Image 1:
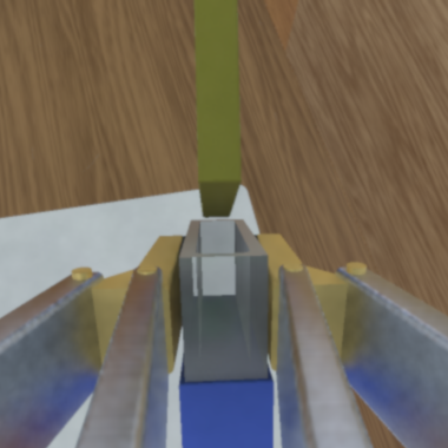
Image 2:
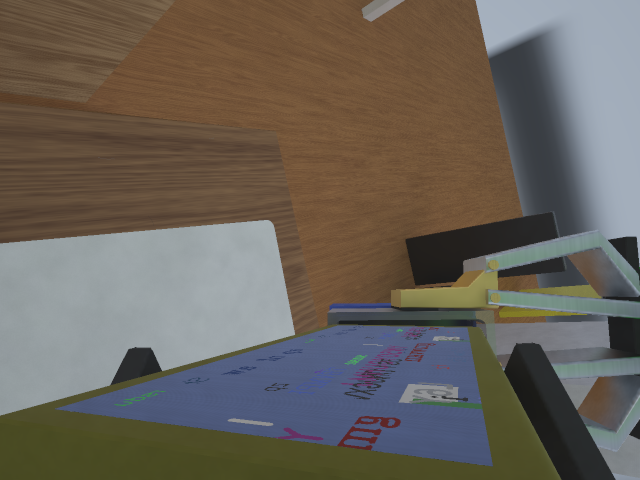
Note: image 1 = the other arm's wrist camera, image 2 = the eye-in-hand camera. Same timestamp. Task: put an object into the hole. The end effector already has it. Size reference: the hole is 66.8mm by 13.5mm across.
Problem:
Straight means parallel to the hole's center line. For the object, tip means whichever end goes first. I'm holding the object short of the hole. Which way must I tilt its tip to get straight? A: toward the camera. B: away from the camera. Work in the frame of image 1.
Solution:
B

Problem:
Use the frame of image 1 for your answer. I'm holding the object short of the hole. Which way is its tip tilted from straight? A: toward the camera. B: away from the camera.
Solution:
A

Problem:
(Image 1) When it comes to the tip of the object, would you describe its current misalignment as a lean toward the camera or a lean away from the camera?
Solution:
Toward

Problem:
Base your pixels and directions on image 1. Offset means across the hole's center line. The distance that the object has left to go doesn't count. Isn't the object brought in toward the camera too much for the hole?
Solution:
No
